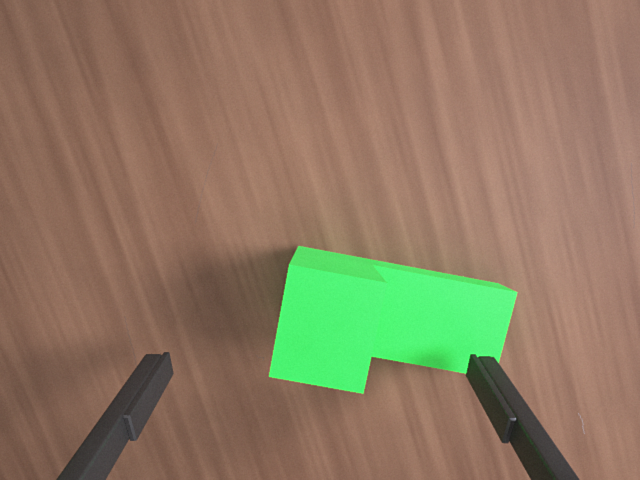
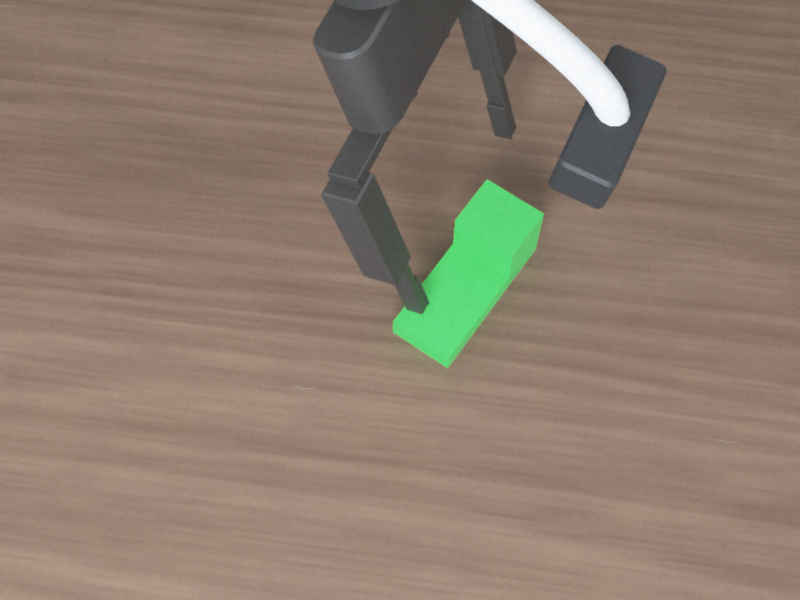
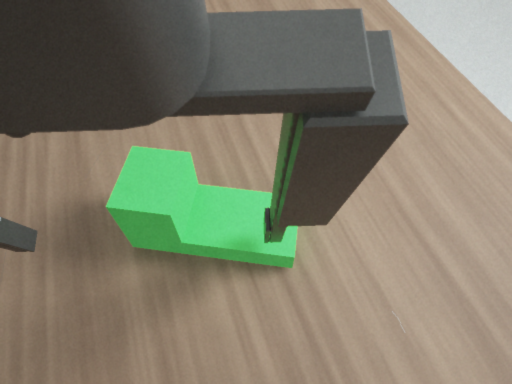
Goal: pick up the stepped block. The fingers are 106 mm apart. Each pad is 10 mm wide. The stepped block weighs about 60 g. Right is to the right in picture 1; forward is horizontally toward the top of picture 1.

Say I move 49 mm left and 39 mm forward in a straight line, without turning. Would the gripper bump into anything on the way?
Yes.
